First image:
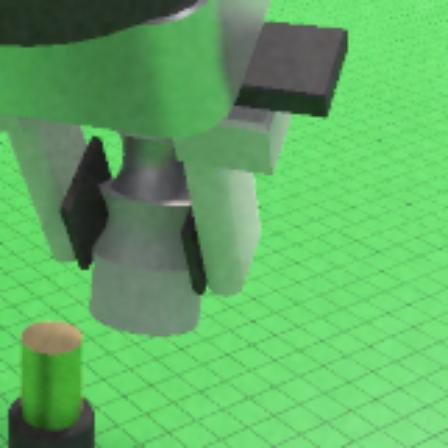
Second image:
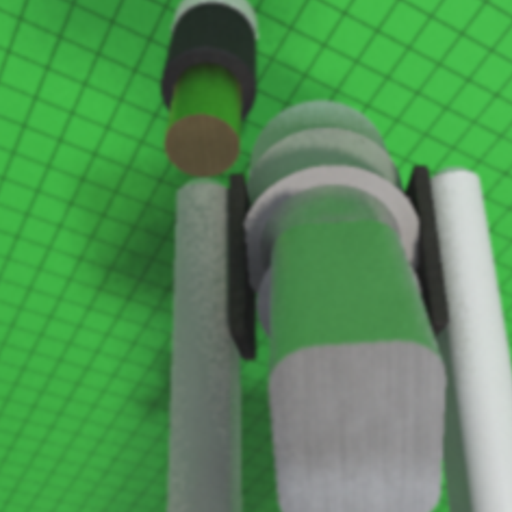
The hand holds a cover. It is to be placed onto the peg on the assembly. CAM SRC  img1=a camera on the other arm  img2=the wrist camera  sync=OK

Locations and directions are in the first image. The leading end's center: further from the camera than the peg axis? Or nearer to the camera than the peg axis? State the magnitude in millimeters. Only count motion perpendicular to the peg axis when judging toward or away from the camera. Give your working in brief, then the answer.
The first image: leading end at (143, 316), peg at (51, 337)
The second image: leading end at (319, 165), peg at (202, 146)
Let g be the gap along the axis, d the offset away from the first image's camera, and s the offset to the right in the first image
s ≈ 21.9 mm
In the first image it looks 5.2 mm out along the axis: 0.84 g + 0.54 d - 0.02 s = 5.2
In the second image it looks 1.1 mm out along the axis: 0.56 g - 0.7 d - 0.45 s = 1.1
Solving: g = 11.1 mm, d = -6.8 mm
Answer: 6.8 mm nearer

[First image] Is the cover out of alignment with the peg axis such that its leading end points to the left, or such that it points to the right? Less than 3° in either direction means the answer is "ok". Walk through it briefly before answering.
Leading end at (143, 316)
30 mm back along its center line: (155, 193)
If it were straight, that would be at (148, 201)
The difference has a component of 8.2 px to the right
At about 4.43 px/mm, that's 8.2 / 4.43 = 1.9 mm
Its rear end leans asin(1.9 / 30) = 4° that way, so its leading end points to the left
Answer: left

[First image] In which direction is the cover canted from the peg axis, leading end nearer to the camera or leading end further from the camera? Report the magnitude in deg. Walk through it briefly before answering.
Leading end at (143, 316)
30 mm back along its center line: (155, 193)
If it were straight, that would be at (148, 201)
The difference has a component of 11.4 px further from the camera
At about 1.91 px/mm, that's 11.4 / 1.91 = 6.0 mm
Its rear end leans asin(6.0 / 30) = 12° that way, so its leading end points nearer to the camera
Answer: 12° nearer
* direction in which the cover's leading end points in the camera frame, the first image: [-0.06, 0.98, 0.20]
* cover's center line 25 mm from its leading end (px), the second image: (328, 229)
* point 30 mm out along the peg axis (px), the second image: (190, 246)
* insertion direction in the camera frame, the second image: [-0.06, -0.58, 0.81]
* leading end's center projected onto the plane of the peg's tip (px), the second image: (315, 133)
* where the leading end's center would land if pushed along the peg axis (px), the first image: (141, 356)

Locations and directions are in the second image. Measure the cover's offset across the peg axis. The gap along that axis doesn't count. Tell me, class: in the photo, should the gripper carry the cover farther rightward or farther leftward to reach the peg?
It should carry it farther leftward.

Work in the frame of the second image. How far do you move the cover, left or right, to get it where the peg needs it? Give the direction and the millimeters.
22.7 mm left
